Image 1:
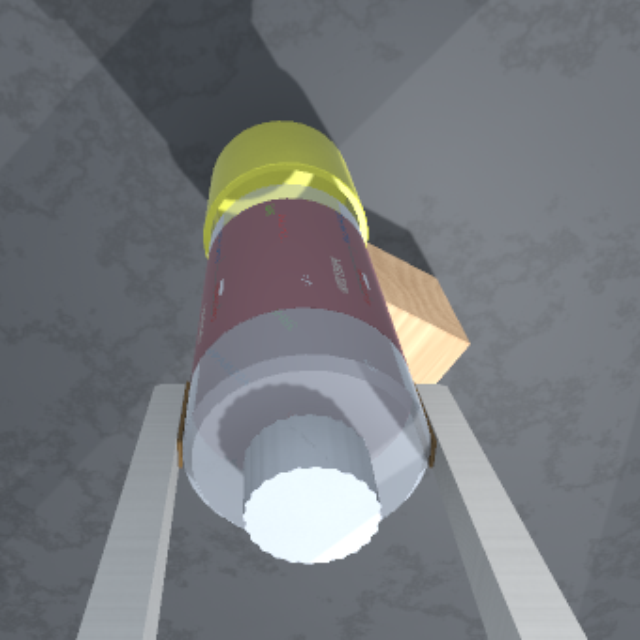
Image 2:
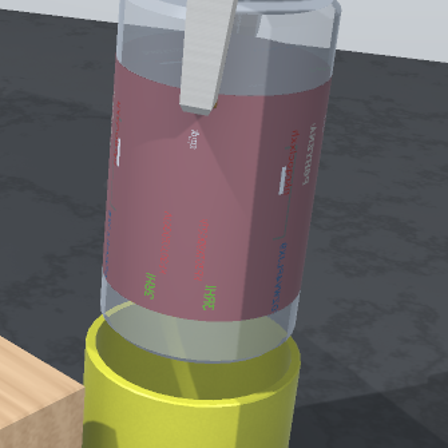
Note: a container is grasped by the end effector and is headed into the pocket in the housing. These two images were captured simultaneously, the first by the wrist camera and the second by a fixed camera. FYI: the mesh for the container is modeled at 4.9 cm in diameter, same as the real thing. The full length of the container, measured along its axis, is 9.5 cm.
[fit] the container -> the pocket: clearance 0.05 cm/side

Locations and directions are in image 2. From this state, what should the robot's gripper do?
It's lined up and straight, so slide it straight in.
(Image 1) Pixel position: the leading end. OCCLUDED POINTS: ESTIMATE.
x=286, y=251
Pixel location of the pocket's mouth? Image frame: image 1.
x=285, y=239
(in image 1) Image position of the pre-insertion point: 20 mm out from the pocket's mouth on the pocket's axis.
x=288, y=271
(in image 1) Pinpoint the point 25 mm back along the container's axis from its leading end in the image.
x=290, y=295
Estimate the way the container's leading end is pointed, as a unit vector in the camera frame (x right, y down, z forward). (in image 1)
[0.00, -0.40, 0.92]
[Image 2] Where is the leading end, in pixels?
x=196, y=316
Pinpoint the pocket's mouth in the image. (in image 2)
x=193, y=345
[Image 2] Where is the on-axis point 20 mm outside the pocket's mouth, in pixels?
x=200, y=275
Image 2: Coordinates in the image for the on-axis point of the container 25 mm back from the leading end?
x=206, y=226
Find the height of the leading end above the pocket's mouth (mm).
8.3 mm
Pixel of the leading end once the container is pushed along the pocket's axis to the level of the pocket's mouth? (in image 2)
x=193, y=344
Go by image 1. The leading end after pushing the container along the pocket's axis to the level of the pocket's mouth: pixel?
x=284, y=239
